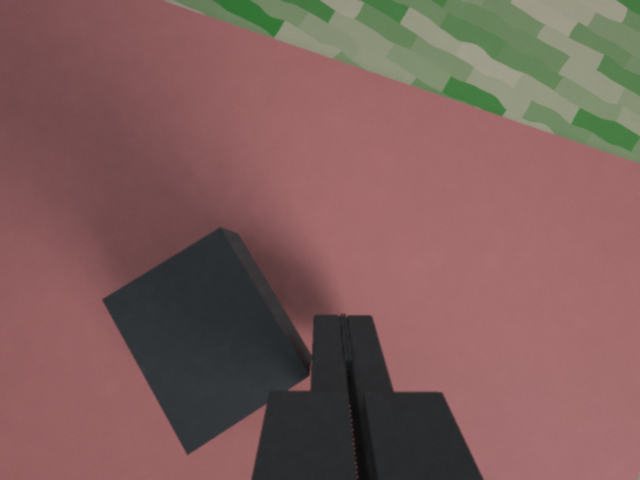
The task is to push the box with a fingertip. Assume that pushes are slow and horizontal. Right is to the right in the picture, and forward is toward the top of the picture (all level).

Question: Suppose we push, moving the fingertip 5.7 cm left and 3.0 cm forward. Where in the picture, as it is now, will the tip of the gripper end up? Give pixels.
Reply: (216, 267)

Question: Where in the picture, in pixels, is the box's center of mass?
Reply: (216, 329)

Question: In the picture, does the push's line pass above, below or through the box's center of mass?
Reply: Above it

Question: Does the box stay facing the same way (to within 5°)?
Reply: No

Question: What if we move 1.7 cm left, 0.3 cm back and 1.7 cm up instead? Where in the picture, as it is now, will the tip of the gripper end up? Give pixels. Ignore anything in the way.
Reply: (301, 353)

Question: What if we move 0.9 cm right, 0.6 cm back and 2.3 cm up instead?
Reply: (373, 369)
